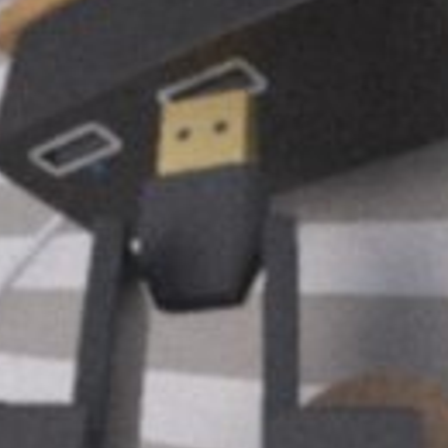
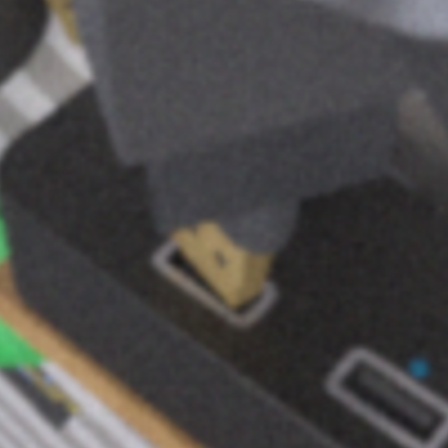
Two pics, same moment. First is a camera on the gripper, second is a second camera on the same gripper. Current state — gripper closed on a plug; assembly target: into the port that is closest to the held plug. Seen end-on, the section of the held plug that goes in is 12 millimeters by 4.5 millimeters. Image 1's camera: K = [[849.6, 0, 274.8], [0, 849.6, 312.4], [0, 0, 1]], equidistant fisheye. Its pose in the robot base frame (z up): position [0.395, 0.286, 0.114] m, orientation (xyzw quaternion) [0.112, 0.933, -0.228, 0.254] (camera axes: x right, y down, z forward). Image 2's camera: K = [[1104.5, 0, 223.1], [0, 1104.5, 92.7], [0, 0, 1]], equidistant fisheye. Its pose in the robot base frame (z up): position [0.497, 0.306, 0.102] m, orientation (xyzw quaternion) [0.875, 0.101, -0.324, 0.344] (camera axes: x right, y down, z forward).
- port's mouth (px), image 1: (211, 90)
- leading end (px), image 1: (211, 104)
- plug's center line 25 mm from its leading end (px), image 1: (200, 273)
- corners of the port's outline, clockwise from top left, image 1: (164, 96), (239, 64), (259, 84), (185, 114)
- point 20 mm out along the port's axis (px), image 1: (202, 213)
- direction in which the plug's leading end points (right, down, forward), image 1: [0.02, -0.93, 0.37]
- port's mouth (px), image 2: (214, 276)
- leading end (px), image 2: (216, 263)
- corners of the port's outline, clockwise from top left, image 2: (161, 260), (188, 235), (269, 292), (242, 319)
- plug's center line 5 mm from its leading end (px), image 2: (221, 238)
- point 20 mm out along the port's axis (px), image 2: (222, 168)
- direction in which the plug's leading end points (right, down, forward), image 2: [-0.11, 0.70, 0.71]
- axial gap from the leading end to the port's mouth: 2.5 mm
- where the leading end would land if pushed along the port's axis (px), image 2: (215, 275)
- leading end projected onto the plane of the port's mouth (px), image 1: (211, 91)

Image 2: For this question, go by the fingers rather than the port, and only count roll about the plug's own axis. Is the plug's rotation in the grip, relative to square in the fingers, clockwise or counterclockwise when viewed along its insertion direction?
Counterclockwise

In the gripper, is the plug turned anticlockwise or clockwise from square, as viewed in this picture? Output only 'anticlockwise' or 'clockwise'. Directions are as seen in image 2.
anticlockwise

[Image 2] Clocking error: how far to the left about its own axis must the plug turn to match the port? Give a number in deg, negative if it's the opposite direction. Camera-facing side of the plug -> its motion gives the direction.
-13

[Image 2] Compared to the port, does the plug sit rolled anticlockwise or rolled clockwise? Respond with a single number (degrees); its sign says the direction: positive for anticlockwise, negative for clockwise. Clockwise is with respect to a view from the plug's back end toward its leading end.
-13

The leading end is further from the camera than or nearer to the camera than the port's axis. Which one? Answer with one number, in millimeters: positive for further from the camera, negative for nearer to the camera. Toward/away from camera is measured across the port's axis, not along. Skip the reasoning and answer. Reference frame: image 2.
+0.1

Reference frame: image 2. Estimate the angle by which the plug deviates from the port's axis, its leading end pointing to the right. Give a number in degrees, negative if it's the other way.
-4

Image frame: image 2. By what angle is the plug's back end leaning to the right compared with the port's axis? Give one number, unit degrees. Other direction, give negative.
+4

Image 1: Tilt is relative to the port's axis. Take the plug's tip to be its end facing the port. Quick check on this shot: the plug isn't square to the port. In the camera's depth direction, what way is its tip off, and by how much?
Toward the camera, 4°

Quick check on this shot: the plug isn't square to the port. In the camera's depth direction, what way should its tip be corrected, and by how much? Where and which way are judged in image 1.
Away from the camera, 4°
